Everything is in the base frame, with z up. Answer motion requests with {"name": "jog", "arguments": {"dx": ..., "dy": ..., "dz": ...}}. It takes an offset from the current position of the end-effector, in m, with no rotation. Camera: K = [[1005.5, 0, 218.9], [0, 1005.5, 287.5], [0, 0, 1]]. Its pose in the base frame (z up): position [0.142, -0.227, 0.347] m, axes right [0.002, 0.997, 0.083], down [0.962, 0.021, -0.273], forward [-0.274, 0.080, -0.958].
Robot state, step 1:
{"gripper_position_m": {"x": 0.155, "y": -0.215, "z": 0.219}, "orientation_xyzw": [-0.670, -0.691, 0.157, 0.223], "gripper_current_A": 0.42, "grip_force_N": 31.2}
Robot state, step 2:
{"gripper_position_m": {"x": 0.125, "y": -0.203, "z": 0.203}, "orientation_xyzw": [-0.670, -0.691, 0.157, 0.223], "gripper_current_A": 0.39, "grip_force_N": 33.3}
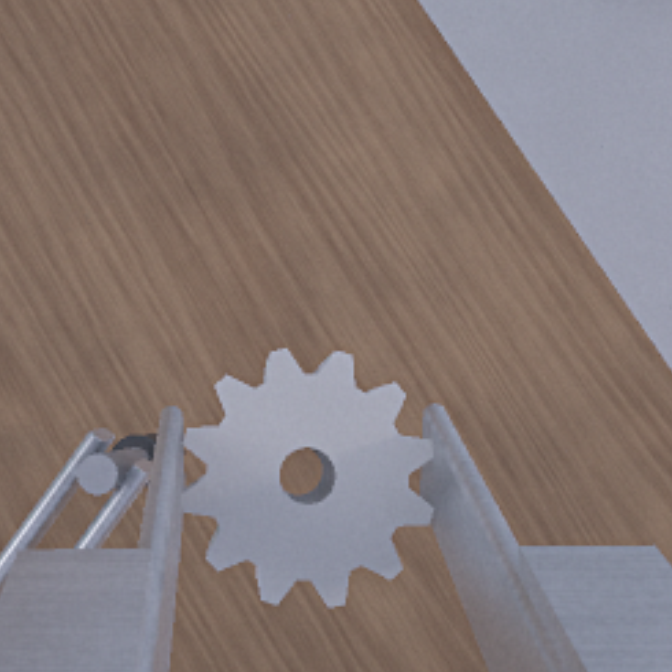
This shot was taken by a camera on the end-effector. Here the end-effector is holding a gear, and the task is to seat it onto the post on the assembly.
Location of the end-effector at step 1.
{"x": 0.155, "y": -0.215, "z": 0.219}

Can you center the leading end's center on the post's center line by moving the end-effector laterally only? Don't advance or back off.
{"name": "jog", "arguments": {"dx": 0.001, "dy": -0.033, "dz": -0.003}}

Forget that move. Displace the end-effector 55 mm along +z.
{"name": "jog", "arguments": {"dx": 0.000, "dy": 0.000, "dz": 0.055}}
